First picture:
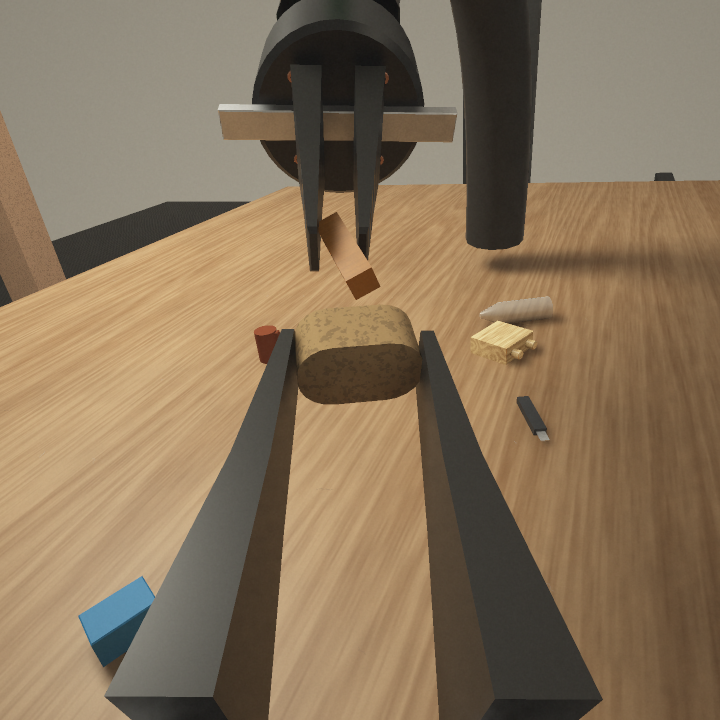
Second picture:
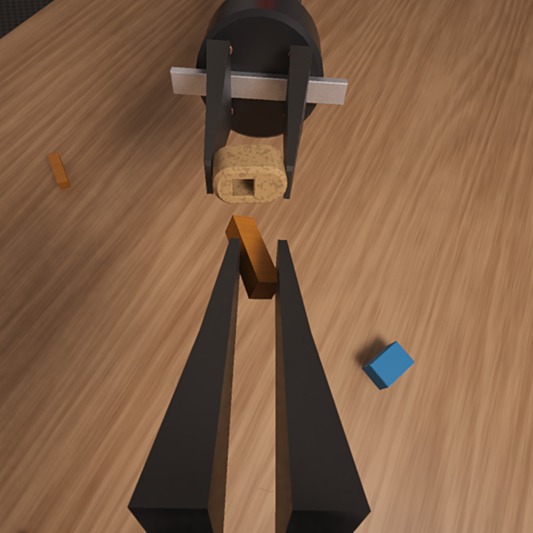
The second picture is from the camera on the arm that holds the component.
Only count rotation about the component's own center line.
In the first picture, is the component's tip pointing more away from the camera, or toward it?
Toward

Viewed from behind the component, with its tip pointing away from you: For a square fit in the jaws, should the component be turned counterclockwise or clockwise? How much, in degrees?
Counterclockwise, 22°

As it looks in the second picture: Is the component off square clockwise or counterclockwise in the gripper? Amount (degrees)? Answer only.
Clockwise, 22°

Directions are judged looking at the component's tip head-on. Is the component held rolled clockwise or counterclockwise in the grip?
Counterclockwise
